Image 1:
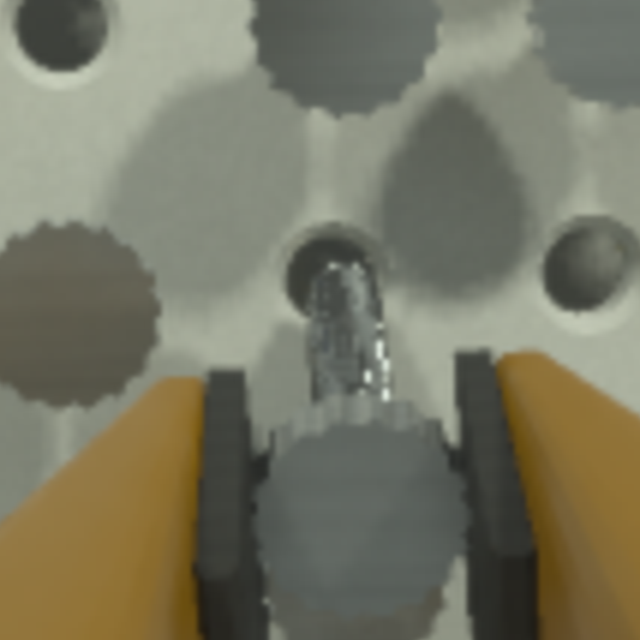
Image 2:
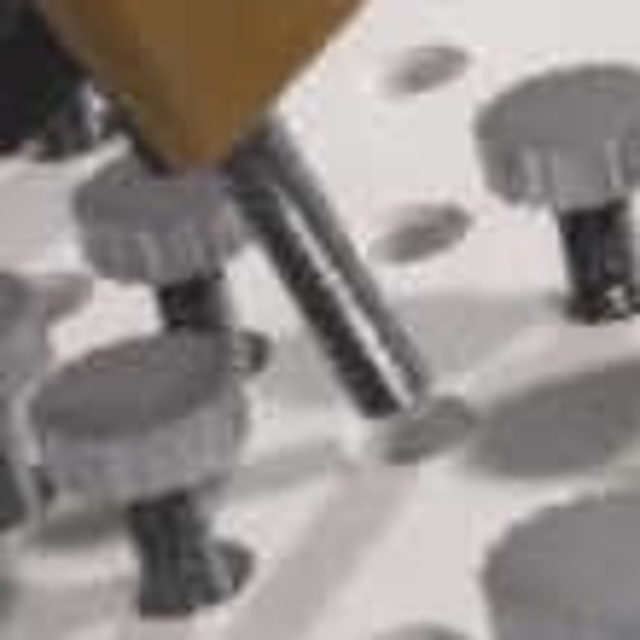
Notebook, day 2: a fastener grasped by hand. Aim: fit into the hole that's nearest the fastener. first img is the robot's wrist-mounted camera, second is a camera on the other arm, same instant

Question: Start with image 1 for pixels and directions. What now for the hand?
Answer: Tilt the fastener's rear end 4° right and 14° up in the image, pivoting on its tip. Move the fastener 0.6 mm left and 0.7 mm up in the image. Then guide it straight in.
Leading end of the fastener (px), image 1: [343, 297]
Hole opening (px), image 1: [331, 282]
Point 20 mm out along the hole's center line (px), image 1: [364, 322]
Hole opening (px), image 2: [406, 428]
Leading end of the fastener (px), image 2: [394, 394]
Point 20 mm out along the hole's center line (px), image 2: [331, 128]
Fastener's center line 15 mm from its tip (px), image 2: [280, 200]
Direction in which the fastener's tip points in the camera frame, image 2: [0.48, 0.77, 0.42]
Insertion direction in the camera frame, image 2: [0.26, 0.89, 0.37]
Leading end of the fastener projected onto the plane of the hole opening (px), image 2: [404, 436]
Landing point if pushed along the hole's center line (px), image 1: [339, 292]
